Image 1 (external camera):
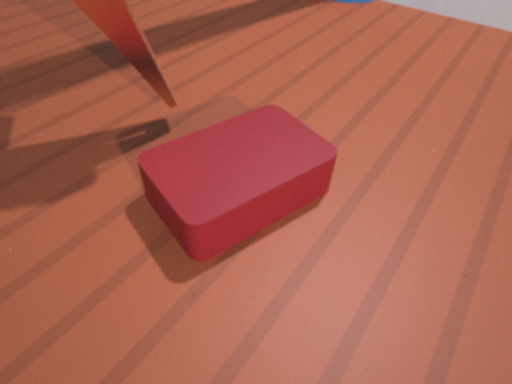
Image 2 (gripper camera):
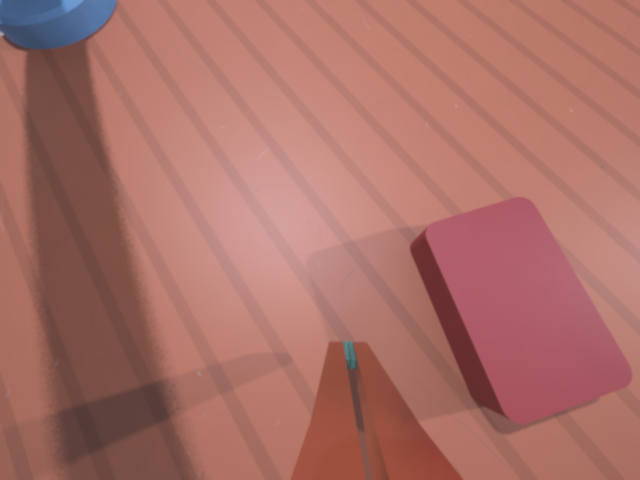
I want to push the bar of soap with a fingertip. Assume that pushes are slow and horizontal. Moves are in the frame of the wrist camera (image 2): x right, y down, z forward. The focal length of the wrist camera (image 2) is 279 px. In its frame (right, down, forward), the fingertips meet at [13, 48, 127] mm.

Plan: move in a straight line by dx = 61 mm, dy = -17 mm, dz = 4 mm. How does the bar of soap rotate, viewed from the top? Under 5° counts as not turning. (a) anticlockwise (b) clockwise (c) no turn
c

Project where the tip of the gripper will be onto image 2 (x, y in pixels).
[475, 307]

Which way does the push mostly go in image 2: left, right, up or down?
right
